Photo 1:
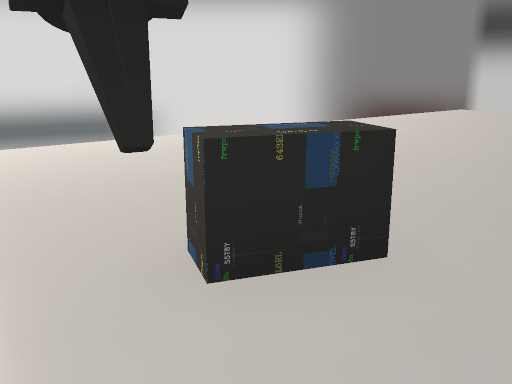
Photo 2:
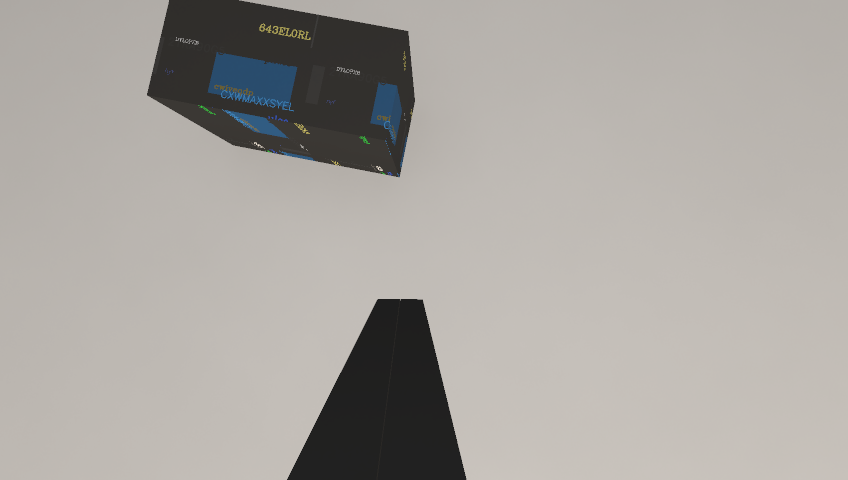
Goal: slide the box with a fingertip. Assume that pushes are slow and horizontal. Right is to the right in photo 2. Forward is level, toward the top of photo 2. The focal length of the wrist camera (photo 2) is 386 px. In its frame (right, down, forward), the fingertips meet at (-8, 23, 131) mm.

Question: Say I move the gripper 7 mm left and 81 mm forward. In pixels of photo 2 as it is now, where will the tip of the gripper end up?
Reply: (380, 74)

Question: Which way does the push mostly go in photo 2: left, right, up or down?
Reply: up

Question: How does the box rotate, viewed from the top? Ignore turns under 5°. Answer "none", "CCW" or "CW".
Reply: CCW

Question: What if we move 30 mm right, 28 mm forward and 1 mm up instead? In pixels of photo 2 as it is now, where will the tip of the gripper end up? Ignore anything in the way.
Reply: (487, 222)

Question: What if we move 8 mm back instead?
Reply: (400, 331)

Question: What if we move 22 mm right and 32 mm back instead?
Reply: (467, 403)

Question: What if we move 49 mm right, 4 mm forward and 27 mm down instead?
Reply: (525, 288)

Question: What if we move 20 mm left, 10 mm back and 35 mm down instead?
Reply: (361, 319)

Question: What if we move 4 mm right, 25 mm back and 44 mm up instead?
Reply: (402, 442)

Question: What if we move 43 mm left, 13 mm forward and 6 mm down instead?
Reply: (281, 267)
